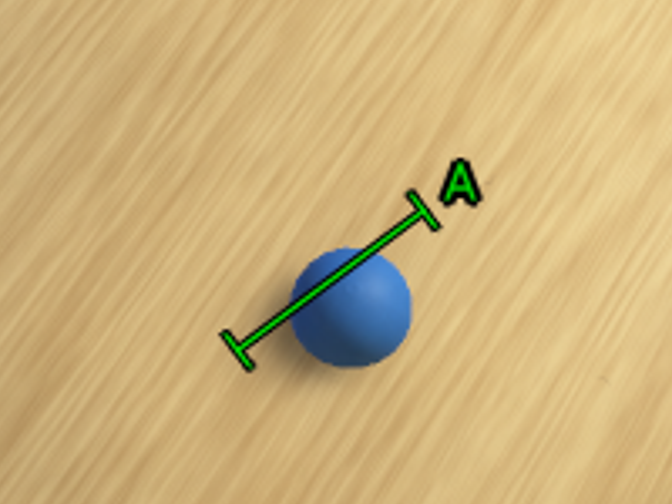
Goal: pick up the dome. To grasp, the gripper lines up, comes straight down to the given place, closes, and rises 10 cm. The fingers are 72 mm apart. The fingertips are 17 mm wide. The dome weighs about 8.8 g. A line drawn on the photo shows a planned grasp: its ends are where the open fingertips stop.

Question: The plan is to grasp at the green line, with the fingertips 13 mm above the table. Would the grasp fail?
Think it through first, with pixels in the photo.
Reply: Open fingertips: (237, 350) and (423, 210)
Way in: clear.
The fingers overlap it by 6 mm from their tips.
They meet a corner or a slope.
That's too steep for friction to hold.
Answer: Yes
